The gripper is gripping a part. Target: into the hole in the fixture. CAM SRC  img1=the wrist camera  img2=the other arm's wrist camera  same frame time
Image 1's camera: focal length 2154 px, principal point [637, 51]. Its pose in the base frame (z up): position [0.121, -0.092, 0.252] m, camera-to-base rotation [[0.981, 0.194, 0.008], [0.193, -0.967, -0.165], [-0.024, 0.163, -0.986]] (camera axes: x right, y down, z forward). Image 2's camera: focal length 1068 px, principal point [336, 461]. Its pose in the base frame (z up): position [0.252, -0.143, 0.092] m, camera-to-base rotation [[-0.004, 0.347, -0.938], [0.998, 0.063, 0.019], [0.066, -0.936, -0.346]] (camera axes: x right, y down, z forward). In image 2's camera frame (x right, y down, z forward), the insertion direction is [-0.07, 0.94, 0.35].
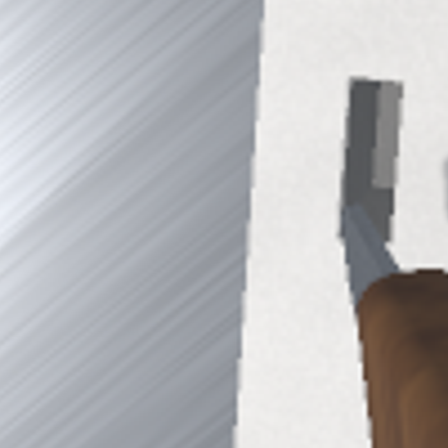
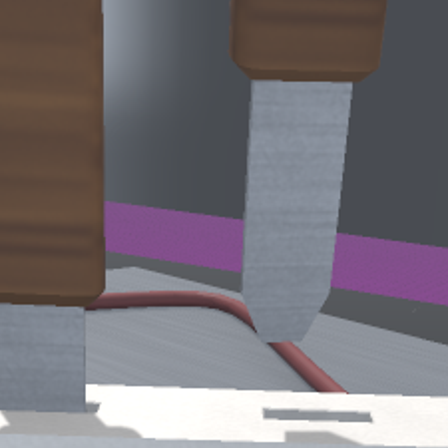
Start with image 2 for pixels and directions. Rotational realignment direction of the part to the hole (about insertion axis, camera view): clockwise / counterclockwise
clockwise

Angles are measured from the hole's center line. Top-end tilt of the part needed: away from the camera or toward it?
The top end needs tilting 17° away from the camera.

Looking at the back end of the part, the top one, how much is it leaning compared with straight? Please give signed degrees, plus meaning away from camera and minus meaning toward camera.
-17°

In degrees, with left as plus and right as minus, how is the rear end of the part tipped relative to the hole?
-2°
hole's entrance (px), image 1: [370, 161]
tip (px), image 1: [348, 249]
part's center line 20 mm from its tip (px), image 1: [380, 309]
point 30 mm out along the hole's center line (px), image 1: [320, 235]
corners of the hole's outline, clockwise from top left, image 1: [350, 78], [403, 83], [390, 243], [339, 238]
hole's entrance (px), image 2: [318, 415]
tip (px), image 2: [281, 340]
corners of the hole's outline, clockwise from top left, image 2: [263, 407], [369, 411], [374, 422], [264, 418]
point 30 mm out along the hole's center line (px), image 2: [331, 212]
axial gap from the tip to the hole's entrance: 11.2 mm
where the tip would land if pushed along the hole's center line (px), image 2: [277, 413]
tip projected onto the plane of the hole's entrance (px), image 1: [365, 220]

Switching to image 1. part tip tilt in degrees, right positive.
-17

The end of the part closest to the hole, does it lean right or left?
It leans left.
